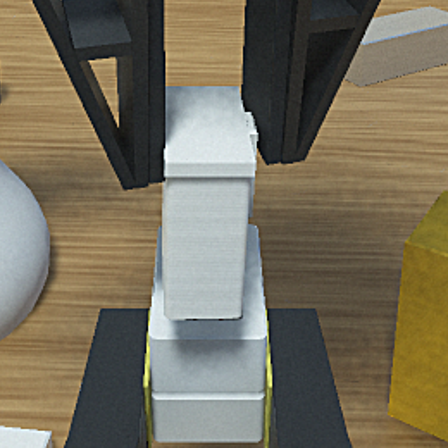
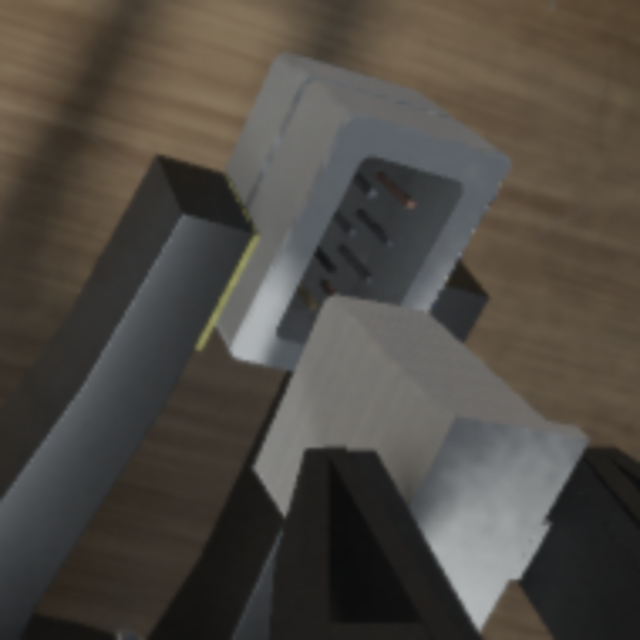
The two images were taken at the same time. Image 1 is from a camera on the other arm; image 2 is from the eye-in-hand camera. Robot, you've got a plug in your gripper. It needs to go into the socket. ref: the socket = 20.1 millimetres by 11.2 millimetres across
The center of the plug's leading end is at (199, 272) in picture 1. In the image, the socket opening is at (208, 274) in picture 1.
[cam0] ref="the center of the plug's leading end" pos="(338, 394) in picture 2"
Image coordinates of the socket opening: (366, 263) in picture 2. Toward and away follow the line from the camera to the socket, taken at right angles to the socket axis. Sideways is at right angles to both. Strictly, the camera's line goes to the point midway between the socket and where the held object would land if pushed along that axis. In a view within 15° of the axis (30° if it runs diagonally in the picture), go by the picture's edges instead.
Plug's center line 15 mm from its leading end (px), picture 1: (202, 186)
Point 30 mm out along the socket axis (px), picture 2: (500, 413)
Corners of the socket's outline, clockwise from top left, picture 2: (364, 153), (468, 183), (368, 362), (271, 336)
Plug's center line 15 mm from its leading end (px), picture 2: (404, 473)
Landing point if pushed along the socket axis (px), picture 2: (307, 349)
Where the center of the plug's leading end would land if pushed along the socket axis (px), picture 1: (199, 321)
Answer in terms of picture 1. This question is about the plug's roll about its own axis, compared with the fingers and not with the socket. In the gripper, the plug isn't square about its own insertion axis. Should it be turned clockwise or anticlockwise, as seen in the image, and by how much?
anticlockwise, 11°
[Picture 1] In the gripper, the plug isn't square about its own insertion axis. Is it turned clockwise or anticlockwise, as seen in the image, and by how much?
clockwise, 11°
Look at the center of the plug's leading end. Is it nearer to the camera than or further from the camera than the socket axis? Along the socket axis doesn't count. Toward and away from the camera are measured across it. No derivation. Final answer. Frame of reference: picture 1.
Nearer
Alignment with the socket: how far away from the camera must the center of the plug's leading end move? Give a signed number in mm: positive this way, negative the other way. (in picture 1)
10
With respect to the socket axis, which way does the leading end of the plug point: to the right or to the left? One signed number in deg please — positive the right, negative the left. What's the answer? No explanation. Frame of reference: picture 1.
-2
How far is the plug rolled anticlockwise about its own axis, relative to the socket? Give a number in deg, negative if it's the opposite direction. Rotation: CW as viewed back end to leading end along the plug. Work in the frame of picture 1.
4
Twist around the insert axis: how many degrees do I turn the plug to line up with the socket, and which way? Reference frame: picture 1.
4°, clockwise
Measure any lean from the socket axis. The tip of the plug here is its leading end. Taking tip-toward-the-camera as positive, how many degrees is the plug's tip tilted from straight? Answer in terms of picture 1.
2 degrees
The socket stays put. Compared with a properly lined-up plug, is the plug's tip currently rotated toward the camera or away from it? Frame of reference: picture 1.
The tip is rotated 2° toward the camera.
